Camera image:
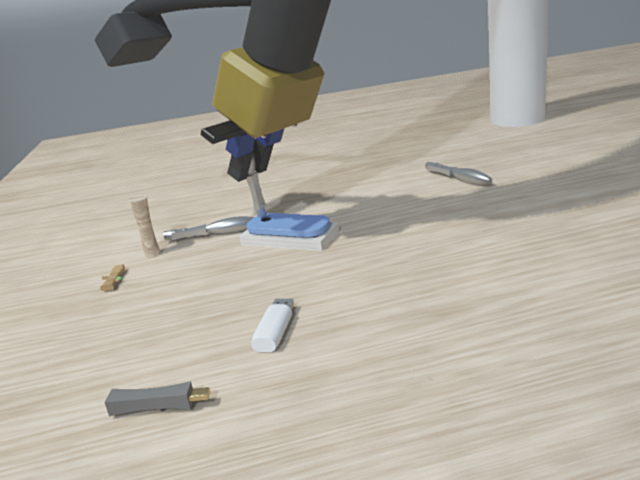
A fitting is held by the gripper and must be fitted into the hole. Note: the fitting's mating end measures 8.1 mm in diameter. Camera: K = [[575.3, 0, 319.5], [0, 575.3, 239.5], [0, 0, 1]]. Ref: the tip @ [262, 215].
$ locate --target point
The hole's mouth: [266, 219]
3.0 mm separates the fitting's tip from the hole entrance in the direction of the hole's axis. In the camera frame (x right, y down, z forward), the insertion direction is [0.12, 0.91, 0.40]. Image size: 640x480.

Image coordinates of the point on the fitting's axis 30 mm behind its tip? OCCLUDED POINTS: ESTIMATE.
[253, 180]
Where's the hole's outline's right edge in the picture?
[271, 218]
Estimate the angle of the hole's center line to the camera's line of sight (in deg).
69°
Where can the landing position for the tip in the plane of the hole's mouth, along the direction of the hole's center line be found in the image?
[262, 218]
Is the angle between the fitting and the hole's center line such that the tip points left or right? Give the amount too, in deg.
Right, 5°
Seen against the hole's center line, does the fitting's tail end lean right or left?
Left
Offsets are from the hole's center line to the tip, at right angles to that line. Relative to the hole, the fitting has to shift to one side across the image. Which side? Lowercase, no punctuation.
right
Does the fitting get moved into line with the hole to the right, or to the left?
right
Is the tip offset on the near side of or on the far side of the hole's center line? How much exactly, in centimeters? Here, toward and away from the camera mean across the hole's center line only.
Can't tell exactly from this view: probably between 0.10 cm to the near side and 0.90 cm to the far side. I'd look again from closer, or from another side.
